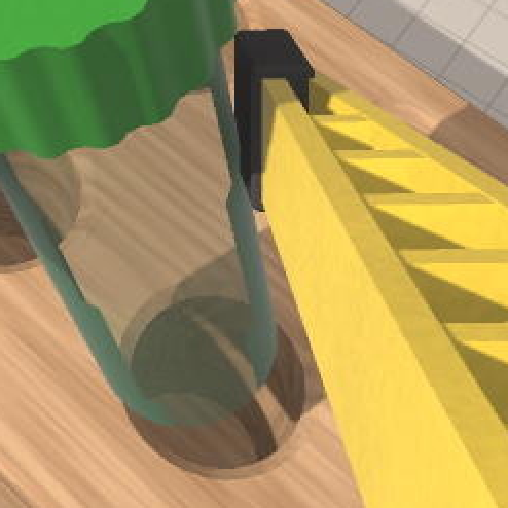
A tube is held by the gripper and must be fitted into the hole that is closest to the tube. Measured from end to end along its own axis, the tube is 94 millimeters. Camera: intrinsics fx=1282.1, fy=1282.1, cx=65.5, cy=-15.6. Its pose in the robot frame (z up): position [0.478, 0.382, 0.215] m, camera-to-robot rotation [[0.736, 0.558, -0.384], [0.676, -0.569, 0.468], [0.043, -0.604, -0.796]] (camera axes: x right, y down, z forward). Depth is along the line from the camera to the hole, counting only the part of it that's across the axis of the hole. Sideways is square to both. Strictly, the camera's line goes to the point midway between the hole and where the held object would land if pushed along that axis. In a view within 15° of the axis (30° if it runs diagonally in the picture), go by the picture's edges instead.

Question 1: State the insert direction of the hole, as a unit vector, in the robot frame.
[0.00, 0.00, -1.00]
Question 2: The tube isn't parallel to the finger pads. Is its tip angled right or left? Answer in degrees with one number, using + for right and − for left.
9.6
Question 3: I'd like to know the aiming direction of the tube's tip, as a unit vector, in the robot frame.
[0.16, 0.19, -0.97]
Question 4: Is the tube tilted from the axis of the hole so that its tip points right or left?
right
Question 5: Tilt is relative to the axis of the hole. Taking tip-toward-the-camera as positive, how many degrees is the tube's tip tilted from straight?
-6.9 degrees
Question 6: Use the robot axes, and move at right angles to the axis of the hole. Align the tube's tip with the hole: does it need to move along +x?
yes
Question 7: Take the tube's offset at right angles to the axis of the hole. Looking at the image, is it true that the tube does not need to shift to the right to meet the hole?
No
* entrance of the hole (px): (219, 373)
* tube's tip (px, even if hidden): (186, 338)
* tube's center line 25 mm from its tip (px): (159, 262)
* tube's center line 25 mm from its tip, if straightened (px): (212, 254)
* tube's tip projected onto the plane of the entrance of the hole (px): (176, 370)
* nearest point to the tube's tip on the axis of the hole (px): (231, 341)
